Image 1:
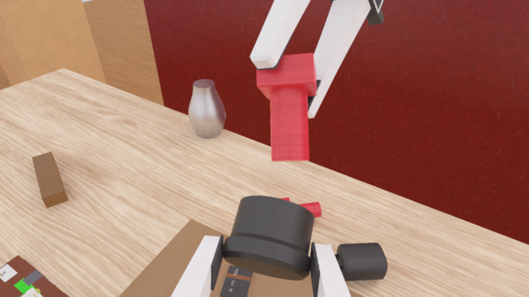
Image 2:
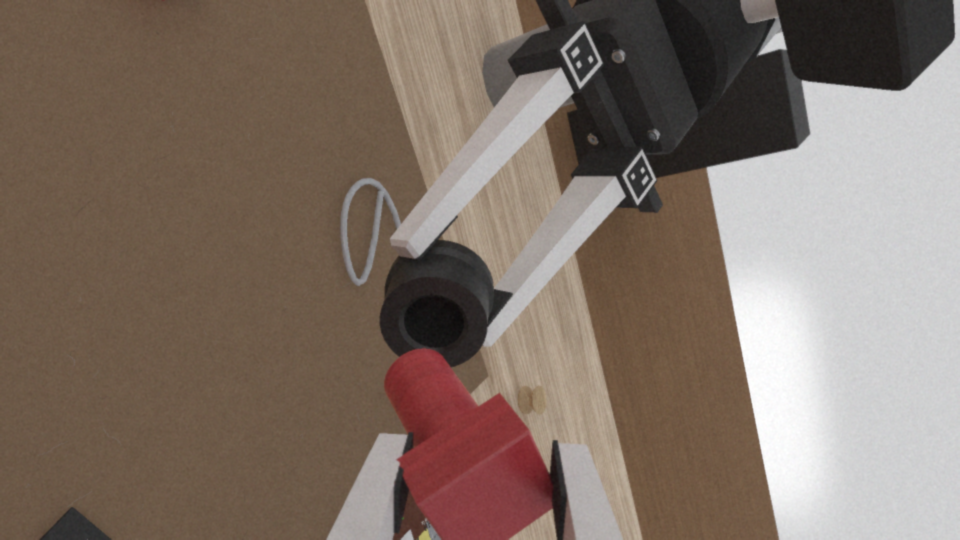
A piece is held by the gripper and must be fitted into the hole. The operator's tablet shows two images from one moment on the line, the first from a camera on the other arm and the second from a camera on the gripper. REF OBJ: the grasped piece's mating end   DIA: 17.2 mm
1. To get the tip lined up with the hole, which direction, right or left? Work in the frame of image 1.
left

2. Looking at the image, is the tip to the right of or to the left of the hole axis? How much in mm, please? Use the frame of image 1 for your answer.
right, 1 mm

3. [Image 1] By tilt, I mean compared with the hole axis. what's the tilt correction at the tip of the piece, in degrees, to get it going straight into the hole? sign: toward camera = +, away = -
+24°

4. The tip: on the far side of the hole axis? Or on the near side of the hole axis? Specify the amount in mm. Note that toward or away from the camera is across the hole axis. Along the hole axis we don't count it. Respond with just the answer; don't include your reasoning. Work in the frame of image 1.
far side, 2 mm

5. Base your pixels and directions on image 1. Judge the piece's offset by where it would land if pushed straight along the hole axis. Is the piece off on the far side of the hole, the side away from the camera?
Yes

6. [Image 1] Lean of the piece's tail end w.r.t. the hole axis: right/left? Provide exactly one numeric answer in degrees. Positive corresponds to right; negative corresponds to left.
-14

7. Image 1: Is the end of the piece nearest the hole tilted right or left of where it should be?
right

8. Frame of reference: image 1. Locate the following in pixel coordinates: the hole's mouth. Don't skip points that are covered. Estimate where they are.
[276, 211]

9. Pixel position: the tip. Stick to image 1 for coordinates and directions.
[290, 160]

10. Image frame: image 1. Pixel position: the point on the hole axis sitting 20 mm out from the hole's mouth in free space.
[286, 168]

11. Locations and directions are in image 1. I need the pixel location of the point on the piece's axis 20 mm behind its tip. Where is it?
[289, 117]

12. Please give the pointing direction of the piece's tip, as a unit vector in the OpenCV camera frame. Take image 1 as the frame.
[0.02, 1.00, -0.08]

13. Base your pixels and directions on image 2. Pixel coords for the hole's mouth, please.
[433, 324]

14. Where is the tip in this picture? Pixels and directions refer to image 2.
[416, 377]

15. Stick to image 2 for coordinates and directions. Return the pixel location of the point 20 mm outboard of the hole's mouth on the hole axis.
[425, 365]

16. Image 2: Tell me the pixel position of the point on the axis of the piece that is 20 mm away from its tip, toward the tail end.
[446, 425]

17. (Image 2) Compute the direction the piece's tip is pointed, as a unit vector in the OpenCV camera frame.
[-0.43, -0.41, 0.81]

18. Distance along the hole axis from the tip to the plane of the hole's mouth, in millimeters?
25 mm

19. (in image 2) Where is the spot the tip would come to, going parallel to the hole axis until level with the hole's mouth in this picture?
[427, 325]

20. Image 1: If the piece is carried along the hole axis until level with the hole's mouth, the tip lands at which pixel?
[278, 212]
